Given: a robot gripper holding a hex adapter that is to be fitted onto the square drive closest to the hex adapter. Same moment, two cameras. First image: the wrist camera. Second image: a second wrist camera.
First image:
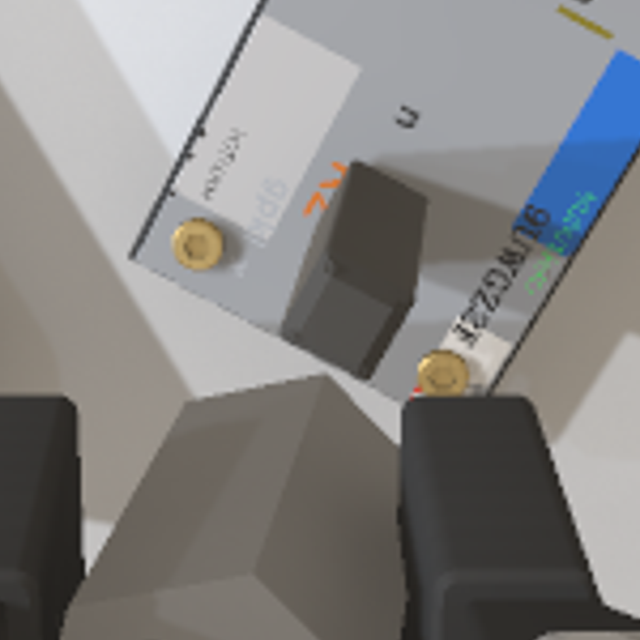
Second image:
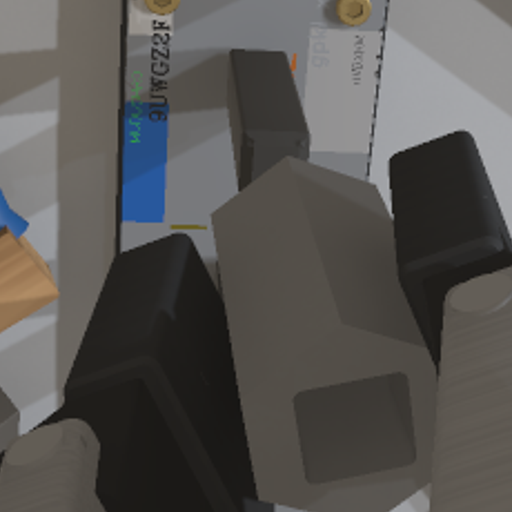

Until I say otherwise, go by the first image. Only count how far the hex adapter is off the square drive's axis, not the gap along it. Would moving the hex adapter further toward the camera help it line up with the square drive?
Yes
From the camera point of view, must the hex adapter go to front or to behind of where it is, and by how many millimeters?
To front, 4 mm
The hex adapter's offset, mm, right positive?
-1 mm
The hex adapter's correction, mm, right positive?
1 mm
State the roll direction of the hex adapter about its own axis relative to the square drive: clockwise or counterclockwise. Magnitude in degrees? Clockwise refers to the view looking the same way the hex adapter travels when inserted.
counterclockwise, 12°
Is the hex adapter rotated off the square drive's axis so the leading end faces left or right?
right
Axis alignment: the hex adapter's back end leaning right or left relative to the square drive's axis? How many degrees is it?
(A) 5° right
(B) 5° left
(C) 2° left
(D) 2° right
C
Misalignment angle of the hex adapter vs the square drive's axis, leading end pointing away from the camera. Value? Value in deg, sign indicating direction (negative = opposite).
1
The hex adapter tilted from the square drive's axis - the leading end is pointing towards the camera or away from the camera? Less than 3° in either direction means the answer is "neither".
neither
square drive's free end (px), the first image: (345, 321)
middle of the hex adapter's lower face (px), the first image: (287, 501)
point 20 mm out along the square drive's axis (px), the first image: (326, 398)
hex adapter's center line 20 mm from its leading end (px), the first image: (246, 618)
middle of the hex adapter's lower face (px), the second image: (299, 240)
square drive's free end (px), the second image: (275, 167)
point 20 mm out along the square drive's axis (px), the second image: (288, 231)
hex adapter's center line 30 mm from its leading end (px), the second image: (345, 392)
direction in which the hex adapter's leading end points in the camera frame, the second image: [-0.17, -0.41, 0.90]
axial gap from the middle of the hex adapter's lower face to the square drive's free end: 31 mm
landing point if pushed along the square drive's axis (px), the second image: (276, 137)
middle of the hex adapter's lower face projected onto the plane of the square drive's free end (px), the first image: (323, 363)
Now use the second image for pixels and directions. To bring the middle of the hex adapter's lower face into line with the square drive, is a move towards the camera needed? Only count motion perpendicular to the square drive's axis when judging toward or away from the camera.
no
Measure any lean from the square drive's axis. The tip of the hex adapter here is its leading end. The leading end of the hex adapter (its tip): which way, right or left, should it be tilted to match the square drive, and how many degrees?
Right, 2°
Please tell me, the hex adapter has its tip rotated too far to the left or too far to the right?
Too far to the left.
